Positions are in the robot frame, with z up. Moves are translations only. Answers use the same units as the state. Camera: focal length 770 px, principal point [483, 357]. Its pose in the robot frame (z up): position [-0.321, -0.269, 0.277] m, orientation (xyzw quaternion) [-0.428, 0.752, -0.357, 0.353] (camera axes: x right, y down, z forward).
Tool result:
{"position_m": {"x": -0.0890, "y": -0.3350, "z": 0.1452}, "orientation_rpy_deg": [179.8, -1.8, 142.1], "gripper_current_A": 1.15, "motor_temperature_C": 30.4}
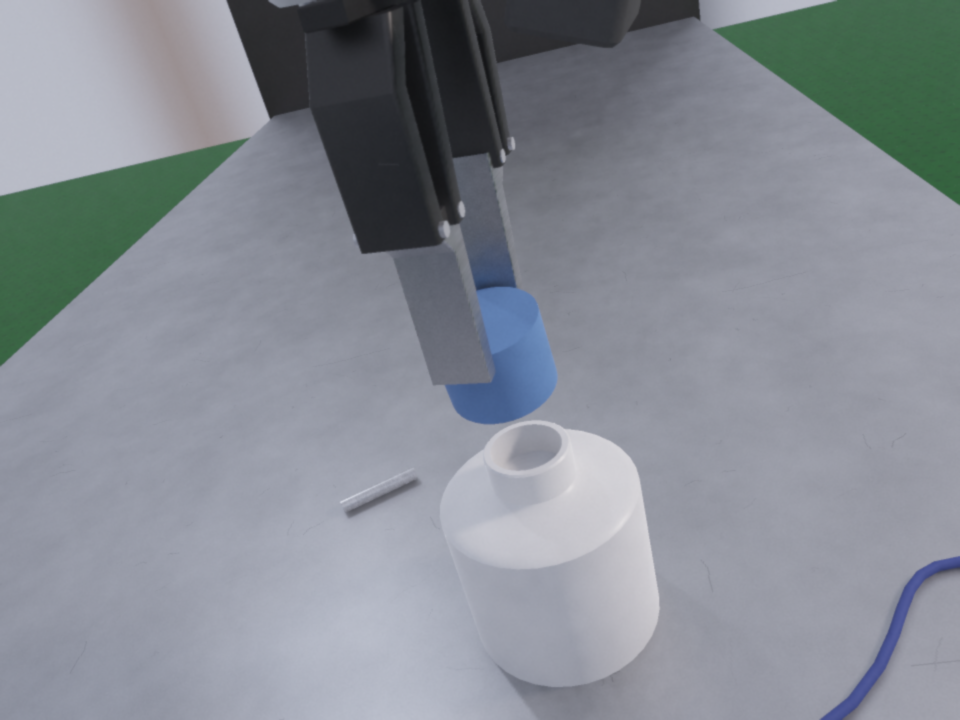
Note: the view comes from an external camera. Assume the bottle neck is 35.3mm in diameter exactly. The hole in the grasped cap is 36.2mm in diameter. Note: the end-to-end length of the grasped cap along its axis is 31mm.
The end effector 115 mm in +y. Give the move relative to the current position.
{"x": 0.0000, "y": 0.1150, "z": 0.0000}
